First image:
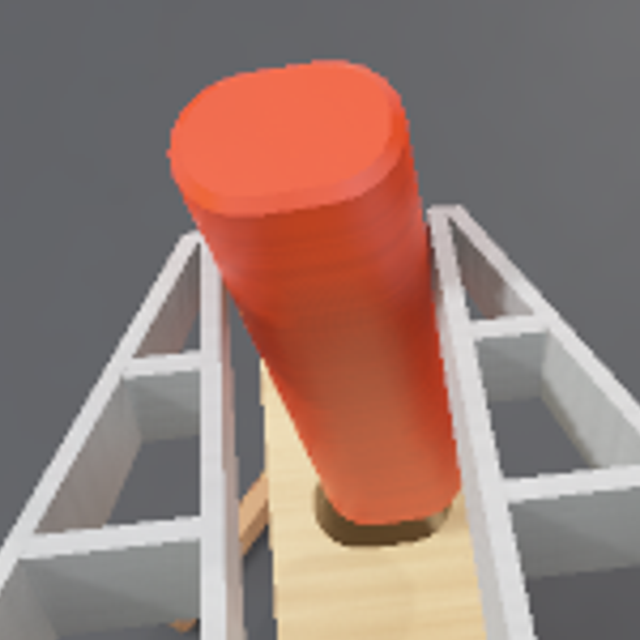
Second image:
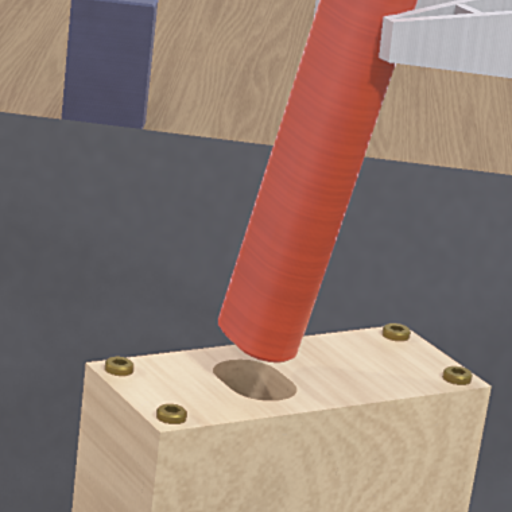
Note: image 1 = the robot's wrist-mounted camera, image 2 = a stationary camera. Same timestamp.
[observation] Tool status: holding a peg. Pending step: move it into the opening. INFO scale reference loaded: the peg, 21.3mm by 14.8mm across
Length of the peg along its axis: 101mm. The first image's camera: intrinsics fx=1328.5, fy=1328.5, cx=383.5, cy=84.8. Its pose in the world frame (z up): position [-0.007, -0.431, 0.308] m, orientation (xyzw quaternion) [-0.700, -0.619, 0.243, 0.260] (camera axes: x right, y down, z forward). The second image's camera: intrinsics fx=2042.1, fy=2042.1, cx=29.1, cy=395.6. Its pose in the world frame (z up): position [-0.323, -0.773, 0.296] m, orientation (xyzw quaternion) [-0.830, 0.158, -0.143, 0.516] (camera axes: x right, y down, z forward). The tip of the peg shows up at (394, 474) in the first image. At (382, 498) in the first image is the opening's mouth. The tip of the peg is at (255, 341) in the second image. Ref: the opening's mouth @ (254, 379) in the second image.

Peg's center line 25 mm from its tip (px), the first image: (377, 419)
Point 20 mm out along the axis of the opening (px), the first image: (380, 438)
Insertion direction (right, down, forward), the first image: [0.02, 0.67, 0.75]
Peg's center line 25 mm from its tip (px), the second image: (289, 240)
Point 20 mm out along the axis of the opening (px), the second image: (265, 296)
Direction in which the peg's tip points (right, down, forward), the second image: [-0.24, 0.86, 0.45]
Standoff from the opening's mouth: 8.3 mm
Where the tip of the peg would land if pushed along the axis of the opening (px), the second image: (251, 375)
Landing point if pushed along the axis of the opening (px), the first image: (395, 498)
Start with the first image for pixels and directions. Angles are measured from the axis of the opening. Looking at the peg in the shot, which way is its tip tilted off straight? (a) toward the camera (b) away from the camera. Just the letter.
b
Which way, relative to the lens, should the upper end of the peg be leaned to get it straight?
Away from the lens
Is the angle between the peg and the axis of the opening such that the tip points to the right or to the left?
Right
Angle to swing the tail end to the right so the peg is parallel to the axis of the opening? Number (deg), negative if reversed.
5
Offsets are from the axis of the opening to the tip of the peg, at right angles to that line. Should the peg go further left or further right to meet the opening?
left
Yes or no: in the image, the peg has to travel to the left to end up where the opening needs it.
Yes
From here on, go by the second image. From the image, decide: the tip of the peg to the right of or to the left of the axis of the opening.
Left
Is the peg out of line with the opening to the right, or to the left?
left
